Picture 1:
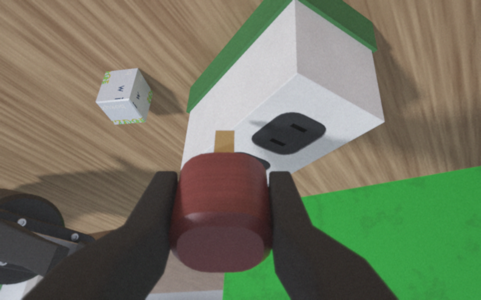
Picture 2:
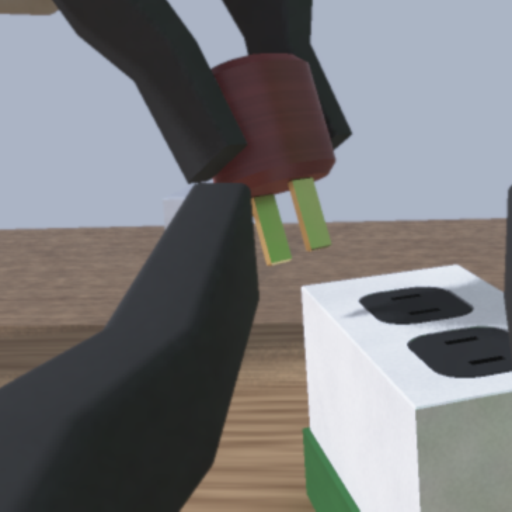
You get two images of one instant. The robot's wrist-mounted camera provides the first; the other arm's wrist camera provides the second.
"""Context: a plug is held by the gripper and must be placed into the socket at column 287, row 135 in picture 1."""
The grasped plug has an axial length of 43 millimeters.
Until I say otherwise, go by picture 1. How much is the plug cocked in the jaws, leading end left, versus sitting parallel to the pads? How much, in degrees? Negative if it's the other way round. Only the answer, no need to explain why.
0.2
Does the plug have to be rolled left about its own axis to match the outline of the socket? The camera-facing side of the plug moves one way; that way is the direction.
no
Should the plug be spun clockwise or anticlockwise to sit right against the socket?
clockwise
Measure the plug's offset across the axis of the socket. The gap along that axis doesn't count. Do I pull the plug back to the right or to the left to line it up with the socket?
right
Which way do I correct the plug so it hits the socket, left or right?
right
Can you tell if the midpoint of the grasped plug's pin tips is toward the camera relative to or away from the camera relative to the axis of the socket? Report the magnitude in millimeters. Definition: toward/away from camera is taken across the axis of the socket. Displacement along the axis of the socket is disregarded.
toward, 13.5 mm
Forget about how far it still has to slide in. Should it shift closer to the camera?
No
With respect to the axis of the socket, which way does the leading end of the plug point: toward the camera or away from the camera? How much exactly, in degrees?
away, 20.4°
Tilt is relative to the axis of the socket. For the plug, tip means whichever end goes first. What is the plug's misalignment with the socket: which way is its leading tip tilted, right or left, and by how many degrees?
Left, 3.8 degrees
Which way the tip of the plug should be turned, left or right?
It should be turned to the right.
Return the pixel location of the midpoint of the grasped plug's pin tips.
x=225, y=146
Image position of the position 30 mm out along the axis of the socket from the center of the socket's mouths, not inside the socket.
x=288, y=206
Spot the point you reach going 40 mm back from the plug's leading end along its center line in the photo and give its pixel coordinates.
x=221, y=241
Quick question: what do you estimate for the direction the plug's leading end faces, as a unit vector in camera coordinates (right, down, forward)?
[0.00, -0.62, 0.79]
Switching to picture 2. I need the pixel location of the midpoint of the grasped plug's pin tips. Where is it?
x=299, y=256
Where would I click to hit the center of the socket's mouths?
x=414, y=304
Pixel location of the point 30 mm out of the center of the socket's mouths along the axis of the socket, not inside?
x=408, y=173
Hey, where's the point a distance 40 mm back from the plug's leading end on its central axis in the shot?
x=250, y=81
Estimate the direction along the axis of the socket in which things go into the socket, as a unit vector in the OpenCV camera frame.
[0.05, 0.99, 0.12]
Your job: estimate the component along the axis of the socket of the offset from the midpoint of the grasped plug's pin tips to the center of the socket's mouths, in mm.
14.8 mm
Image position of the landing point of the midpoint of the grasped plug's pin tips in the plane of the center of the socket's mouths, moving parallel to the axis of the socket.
x=303, y=323
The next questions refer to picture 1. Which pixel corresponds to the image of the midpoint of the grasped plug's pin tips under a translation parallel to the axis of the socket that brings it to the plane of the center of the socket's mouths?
x=228, y=112
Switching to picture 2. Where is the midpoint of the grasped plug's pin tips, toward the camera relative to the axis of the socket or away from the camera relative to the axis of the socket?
toward
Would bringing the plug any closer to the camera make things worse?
Yes
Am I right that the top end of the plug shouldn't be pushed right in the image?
No
